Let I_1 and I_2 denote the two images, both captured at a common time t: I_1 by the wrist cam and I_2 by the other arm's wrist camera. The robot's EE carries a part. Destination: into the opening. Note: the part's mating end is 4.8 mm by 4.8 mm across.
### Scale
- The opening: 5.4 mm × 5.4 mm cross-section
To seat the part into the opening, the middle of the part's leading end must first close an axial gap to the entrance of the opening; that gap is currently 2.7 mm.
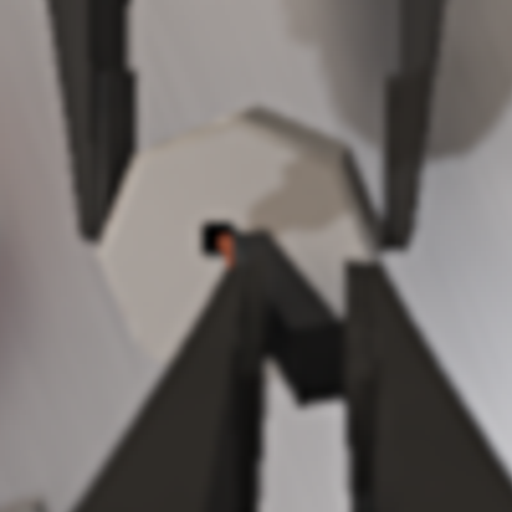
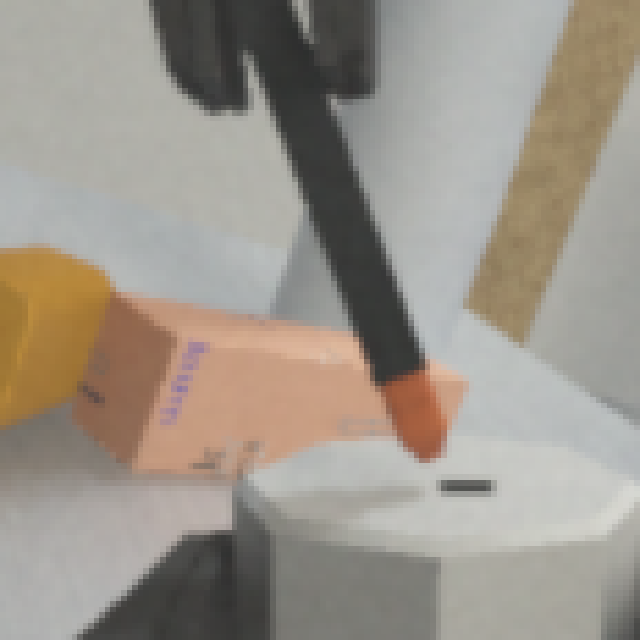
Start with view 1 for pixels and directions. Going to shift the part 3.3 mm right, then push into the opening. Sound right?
No. That move goes the wrong way. Swing the part's back end 21° left, pivoting on its tip. Twist it 5° clockwise, as seen from its back end. Shift the part 3.3 mm left. Then guide it straight in.

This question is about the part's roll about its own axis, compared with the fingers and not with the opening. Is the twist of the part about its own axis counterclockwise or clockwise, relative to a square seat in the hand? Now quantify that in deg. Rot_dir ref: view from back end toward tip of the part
Unclear from this view: probably between 12° clockwise and 24° counterclockwise. I'd look again from closer, or from another side.
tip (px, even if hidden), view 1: (238, 244)
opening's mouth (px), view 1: (219, 239)
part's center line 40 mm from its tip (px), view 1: (301, 336)
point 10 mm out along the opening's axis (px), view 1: (202, 257)
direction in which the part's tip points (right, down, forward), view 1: [-0.29, -0.16, 0.94]
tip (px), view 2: (432, 458)
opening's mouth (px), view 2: (466, 486)
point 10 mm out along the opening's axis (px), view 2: (468, 384)
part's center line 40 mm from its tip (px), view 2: (281, 52)
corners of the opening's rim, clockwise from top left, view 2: (438, 478), (493, 479), (495, 494), (438, 493)
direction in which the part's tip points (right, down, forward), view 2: [0.33, 0.93, 0.17]
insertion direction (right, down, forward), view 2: [-0.03, 0.99, 0.17]
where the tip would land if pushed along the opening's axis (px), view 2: (431, 486)
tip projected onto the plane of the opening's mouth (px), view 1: (242, 240)

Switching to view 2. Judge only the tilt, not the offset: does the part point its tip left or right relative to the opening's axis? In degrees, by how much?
right, 21°

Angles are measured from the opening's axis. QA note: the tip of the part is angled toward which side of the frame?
Right
